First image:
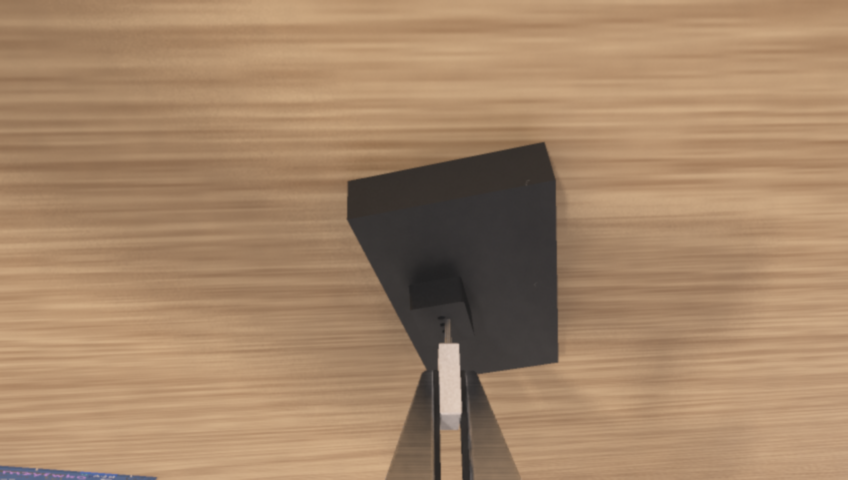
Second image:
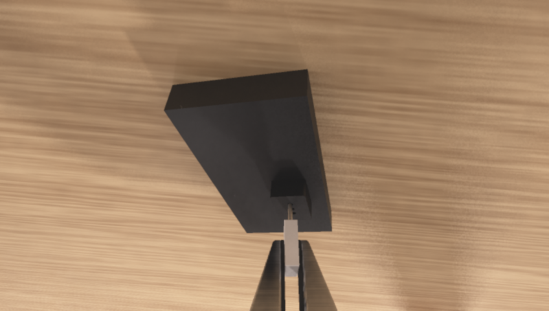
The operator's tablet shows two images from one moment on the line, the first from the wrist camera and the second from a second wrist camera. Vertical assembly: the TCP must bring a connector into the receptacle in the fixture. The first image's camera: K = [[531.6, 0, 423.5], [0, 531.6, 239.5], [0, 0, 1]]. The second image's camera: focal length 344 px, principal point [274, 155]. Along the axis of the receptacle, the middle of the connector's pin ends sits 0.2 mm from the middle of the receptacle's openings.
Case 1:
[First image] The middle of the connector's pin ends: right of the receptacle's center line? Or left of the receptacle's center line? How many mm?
Right, 0.7 mm
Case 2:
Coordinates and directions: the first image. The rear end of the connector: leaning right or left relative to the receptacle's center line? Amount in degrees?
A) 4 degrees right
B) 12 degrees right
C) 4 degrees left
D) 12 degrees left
C
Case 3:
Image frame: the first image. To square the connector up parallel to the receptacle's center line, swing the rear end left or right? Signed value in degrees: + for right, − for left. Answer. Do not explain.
4
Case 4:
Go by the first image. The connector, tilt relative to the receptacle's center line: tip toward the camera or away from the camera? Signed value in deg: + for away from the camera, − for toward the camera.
0
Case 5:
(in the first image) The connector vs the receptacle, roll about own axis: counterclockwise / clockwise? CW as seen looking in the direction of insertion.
Clockwise
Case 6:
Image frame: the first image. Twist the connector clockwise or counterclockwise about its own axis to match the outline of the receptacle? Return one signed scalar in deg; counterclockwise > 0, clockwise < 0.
12
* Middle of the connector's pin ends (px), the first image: [447, 326]
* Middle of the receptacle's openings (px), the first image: [444, 325]
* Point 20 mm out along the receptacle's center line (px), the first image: [452, 406]
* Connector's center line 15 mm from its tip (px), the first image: [448, 386]
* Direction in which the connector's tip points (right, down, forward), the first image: [0.00, -0.81, 0.59]
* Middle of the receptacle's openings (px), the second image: [291, 209]
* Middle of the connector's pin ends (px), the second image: [289, 208]
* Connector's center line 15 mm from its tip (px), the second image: [290, 248]
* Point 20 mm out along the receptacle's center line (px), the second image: [289, 262]
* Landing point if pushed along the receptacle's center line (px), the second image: [289, 208]
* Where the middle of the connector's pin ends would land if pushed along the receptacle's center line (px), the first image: [447, 326]
